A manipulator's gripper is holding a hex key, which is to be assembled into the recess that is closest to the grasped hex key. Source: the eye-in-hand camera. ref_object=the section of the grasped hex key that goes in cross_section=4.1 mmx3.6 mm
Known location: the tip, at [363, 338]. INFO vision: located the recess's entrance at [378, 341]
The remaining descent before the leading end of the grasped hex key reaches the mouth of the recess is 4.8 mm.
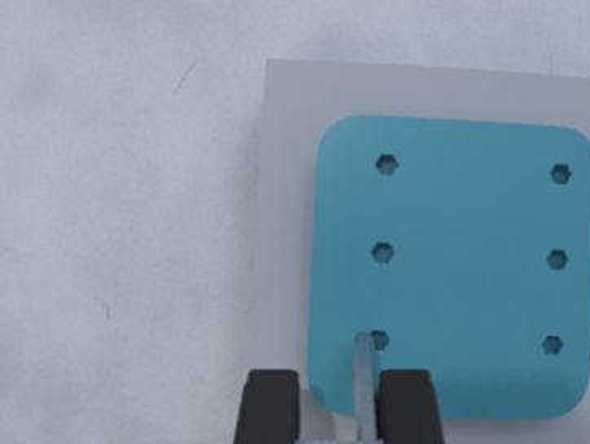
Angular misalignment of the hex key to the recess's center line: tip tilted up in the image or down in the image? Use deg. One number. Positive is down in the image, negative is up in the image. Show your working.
Tip at [363, 338]
30 mm back along its center line: [368, 437]
If it were straight, that would be at [367, 365]
The difference has a component of 76.2 px down in the image
At about 5.99 px/mm, that's 76.2 / 5.99 = 12.7 mm
Its rear end leans asin(12.7 / 30) = 25° that way, so its tip points up in the image
=> -25
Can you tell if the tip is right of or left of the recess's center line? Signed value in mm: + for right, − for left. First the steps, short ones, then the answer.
Tip at [363, 338], recess at [378, 341]
Gap along the axis ≈ 4.8 mm
Pushed straight in, it lands at [363, 335]
Its miss has a component of 15.0 px left
Scale that way ≈ 4.87 px/mm
Offset = 15.0 / 4.87 = 3.1 mm
=> -3.1
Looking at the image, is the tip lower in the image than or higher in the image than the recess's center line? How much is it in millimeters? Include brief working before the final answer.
Tip at [363, 338], recess at [378, 341]
Gap along the axis ≈ 4.8 mm
Pushed straight in, it lands at [363, 335]
Its miss has a component of 6.0 px up in the image
Scale that way ≈ 4.8 px/mm
Offset = 6.0 / 4.8 = 1.2 mm
=> higher, 1.2 mm
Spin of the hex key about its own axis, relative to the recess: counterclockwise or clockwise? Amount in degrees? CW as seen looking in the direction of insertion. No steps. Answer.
counterclockwise, 3 degrees
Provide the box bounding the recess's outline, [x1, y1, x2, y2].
[366, 330, 389, 351]
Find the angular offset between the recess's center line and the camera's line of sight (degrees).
9 degrees
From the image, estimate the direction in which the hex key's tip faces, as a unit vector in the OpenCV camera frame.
[0.00, -0.38, 0.93]
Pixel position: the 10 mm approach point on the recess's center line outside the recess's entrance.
[380, 348]
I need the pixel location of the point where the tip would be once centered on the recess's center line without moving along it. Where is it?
[379, 344]
